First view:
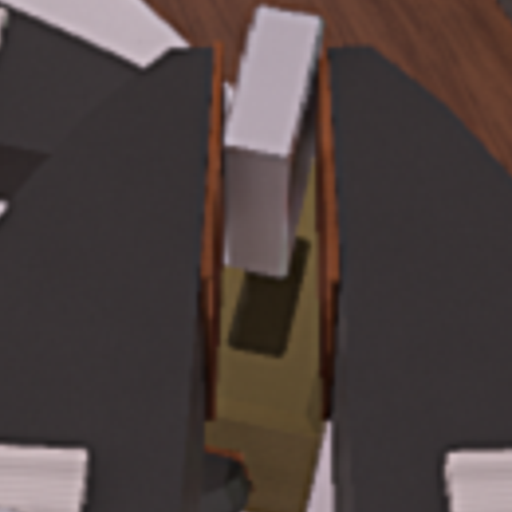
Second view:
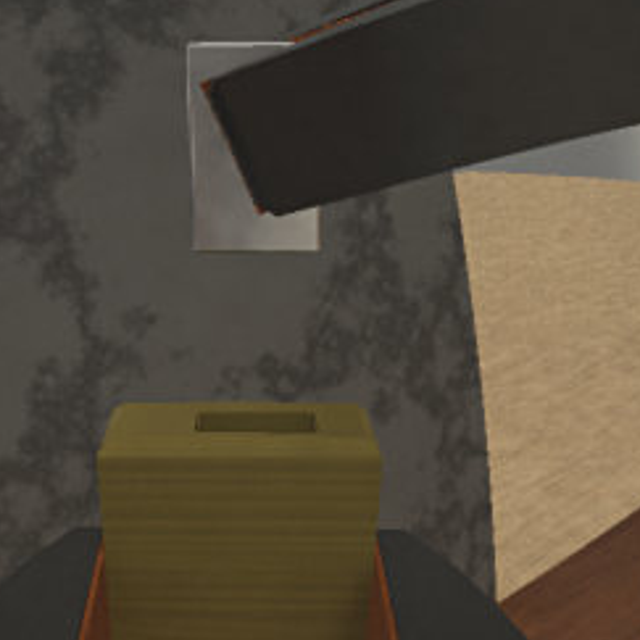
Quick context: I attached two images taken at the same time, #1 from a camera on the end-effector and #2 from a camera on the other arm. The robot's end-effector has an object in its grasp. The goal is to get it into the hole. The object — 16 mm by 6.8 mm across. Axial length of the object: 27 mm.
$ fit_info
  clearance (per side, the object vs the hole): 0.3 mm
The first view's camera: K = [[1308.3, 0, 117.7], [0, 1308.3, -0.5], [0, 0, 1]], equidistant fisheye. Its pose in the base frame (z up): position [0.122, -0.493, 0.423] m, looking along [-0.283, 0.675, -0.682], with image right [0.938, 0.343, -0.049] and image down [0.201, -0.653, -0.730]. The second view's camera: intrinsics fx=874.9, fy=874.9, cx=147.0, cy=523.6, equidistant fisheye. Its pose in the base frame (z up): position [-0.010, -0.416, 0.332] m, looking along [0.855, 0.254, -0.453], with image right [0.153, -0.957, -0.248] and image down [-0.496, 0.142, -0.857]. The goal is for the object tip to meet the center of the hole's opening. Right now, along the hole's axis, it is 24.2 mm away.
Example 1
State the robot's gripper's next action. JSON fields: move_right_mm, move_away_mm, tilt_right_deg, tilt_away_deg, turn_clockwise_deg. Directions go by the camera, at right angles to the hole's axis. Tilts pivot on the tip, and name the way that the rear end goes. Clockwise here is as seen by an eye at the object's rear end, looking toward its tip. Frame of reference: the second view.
{"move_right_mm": 0.0, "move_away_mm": -0.1, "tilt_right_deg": 0, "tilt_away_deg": 0, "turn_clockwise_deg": 0}

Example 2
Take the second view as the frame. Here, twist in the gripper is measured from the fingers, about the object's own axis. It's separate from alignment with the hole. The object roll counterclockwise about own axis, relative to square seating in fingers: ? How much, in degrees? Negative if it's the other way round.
-12
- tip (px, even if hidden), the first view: (270, 207)
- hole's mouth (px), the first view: (269, 292)
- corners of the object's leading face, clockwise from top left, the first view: (259, 143), (310, 153), (282, 275), (228, 264)
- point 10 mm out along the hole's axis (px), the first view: (270, 260)
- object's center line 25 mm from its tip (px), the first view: (273, 87)
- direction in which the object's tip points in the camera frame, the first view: [0.09, 0.58, 0.81]
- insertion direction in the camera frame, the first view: [0.10, 0.58, 0.81]
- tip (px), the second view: (256, 248)
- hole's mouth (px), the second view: (256, 422)
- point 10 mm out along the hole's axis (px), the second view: (256, 352)
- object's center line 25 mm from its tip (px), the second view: (252, 55)
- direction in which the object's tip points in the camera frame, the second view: [0.04, 0.88, 0.47]
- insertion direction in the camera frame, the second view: [0.05, 0.88, 0.48]
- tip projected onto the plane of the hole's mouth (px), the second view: (256, 421)
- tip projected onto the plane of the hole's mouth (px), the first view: (270, 292)
